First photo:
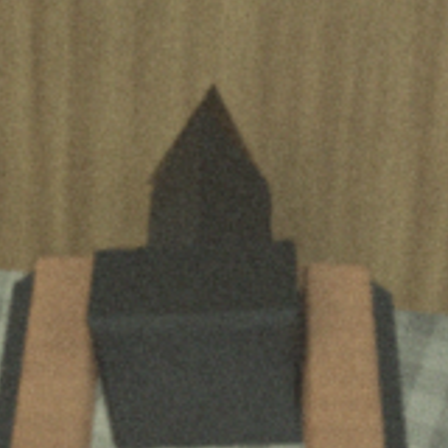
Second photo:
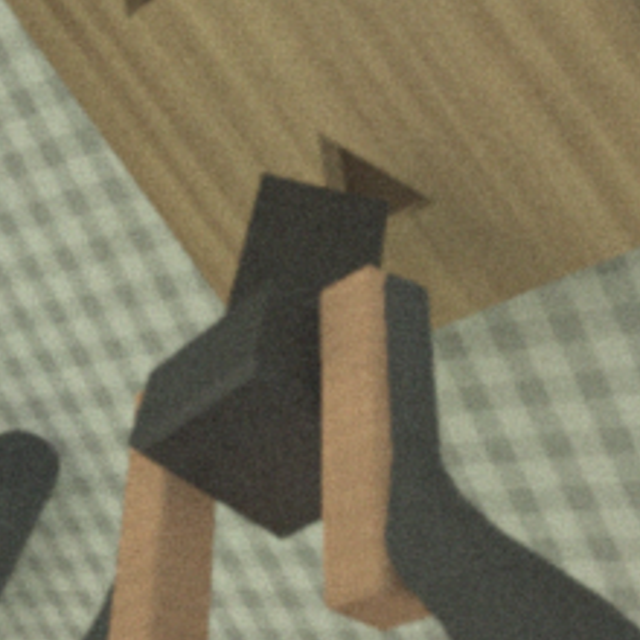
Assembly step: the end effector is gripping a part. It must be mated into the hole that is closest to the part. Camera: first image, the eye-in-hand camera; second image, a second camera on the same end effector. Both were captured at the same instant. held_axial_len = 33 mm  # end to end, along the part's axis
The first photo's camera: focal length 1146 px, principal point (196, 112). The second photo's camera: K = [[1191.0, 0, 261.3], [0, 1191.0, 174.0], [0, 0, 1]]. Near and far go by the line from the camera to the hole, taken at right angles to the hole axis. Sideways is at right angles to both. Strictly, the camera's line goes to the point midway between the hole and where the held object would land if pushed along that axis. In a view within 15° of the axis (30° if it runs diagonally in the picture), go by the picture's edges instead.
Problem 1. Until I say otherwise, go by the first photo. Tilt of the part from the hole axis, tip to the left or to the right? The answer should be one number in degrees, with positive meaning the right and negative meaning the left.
-12
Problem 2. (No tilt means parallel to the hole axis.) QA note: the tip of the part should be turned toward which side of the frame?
Right
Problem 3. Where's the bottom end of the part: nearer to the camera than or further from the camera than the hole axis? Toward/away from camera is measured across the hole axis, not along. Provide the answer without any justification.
Nearer
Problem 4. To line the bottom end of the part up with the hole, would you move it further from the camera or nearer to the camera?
Further
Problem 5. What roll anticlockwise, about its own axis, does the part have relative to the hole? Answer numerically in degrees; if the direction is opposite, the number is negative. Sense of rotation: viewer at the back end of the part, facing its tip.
6
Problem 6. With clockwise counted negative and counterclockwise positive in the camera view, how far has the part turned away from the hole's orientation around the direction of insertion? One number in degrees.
+6°
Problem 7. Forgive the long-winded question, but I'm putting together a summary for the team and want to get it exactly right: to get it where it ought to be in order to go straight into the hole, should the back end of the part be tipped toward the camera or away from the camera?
Toward
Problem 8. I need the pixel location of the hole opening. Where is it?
(209, 154)
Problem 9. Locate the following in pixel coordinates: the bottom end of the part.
(207, 160)
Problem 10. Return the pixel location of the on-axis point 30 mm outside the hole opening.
(173, 250)
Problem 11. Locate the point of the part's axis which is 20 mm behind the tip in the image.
(204, 286)
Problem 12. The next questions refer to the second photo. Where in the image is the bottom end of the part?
(318, 213)
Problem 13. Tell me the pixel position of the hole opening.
(362, 196)
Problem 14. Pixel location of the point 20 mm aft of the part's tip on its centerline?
(291, 351)
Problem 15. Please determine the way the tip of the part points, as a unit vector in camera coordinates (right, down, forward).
[0.17, -0.65, 0.74]
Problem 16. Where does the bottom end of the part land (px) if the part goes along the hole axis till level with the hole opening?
(354, 176)
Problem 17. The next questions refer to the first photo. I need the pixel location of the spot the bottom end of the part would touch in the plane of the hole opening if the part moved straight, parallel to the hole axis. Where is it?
(216, 136)
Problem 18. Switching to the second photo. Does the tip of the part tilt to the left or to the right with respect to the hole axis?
Left
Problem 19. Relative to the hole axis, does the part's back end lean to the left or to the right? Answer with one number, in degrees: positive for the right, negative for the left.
22
